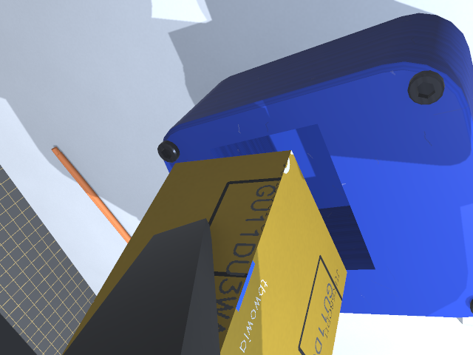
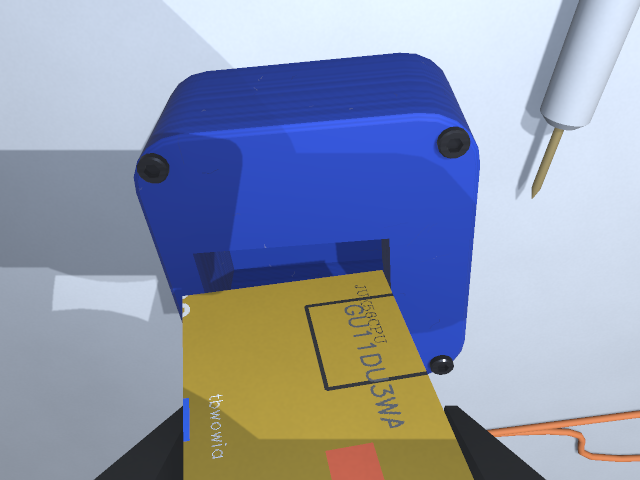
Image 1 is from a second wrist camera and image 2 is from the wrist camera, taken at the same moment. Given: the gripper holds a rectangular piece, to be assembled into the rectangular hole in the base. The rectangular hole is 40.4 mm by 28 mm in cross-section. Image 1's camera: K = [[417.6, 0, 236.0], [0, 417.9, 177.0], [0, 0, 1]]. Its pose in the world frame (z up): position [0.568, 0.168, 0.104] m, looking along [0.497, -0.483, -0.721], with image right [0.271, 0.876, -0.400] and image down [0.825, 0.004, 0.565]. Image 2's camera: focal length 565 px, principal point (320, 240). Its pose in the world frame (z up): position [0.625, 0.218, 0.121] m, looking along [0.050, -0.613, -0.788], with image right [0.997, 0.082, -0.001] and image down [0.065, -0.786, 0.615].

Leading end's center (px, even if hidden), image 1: (266, 216)
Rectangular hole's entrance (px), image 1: (292, 209)
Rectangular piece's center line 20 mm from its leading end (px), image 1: (239, 292)
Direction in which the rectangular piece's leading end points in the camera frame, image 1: [0.32, -0.71, 0.62]
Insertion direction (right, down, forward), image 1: [0.40, -0.57, 0.72]
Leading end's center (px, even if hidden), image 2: (286, 326)
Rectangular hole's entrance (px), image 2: (298, 295)
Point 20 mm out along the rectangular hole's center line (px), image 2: (295, 368)
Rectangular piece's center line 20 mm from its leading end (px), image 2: (302, 403)
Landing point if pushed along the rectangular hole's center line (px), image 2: (287, 308)
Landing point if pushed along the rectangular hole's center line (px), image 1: (274, 201)
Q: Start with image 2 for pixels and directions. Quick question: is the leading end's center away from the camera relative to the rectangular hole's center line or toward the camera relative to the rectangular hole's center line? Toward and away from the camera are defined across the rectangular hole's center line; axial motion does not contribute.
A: Away
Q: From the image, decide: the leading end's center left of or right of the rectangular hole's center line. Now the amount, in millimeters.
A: Left, 2.1 mm
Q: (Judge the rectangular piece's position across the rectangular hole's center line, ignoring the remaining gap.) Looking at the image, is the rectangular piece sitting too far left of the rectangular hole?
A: Yes
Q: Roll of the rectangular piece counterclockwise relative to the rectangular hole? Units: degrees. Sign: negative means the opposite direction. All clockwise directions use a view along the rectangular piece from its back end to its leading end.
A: -6
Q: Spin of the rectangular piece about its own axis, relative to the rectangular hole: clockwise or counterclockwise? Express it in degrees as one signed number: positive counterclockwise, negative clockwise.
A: -6
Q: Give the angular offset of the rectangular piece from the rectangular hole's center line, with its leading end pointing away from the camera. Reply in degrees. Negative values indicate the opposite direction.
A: 1
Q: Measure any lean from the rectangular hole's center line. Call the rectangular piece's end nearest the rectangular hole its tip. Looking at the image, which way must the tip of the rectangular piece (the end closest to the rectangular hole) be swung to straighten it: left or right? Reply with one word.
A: right
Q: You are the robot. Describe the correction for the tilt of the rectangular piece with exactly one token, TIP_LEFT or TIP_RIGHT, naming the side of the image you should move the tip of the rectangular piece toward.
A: TIP_RIGHT
